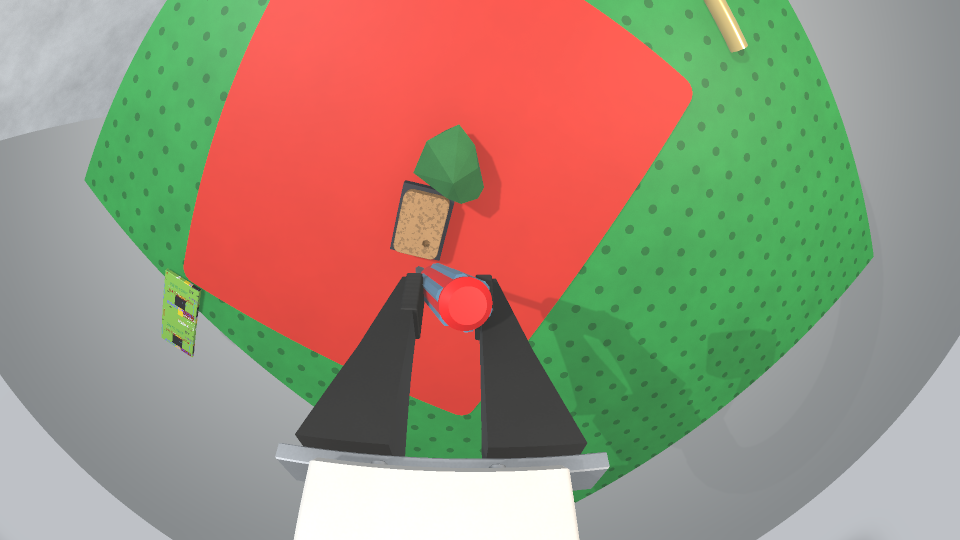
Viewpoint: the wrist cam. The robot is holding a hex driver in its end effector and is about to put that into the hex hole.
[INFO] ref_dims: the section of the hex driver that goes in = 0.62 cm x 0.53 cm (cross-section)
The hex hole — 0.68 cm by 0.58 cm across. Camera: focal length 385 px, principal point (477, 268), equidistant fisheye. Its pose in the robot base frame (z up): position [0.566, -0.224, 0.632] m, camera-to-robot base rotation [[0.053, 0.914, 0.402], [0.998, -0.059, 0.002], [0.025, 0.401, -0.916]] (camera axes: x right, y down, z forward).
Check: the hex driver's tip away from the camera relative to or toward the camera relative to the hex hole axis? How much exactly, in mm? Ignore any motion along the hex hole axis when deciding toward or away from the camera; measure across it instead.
away, 5.8 mm
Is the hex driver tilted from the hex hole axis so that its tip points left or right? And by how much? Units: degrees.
left, 7.7°
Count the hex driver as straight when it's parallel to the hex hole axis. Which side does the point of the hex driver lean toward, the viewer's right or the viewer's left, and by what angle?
The viewer's left, 7.7°
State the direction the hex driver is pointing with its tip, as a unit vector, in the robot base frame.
[0.30, -0.26, -0.92]
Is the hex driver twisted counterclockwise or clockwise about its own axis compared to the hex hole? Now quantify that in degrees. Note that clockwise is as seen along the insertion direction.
Hard to tell from this view: somewhere between 3.0° counterclockwise and 38.0° counterclockwise. A closer look or another angle would help.
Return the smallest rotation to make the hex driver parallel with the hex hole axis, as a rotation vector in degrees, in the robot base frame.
[15, 18, 0]
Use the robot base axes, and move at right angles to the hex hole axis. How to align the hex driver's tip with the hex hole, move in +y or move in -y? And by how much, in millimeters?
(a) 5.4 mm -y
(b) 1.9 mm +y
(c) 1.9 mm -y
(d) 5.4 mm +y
b
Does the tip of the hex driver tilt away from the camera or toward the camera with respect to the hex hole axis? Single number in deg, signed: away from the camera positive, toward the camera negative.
21.9
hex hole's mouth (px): (425, 243)
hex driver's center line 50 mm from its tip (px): (428, 276)
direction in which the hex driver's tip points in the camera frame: [-0.26, -0.08, 0.96]
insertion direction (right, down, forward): [-0.03, -0.40, 0.92]
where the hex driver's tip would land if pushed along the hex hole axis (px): (424, 250)
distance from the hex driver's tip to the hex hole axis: 5.8 mm
